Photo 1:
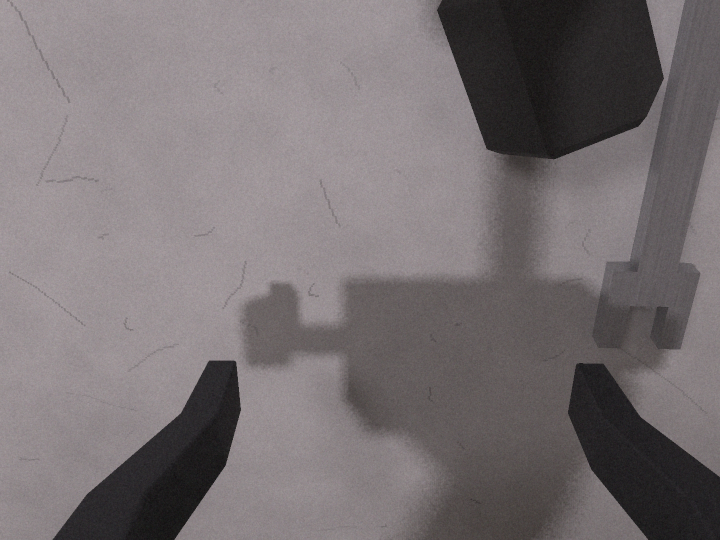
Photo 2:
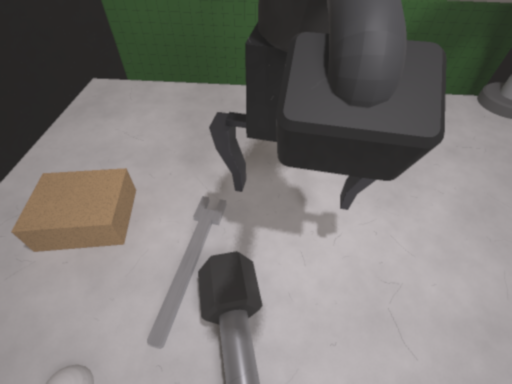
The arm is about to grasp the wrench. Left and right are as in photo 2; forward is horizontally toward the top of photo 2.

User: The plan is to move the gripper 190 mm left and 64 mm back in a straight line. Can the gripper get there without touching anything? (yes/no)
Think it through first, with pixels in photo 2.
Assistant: Path of the gripper's tip: (291, 193) to (54, 253)
Height above the table: 67 mm to 67 mm
Nothing is in the way.
Answer: yes
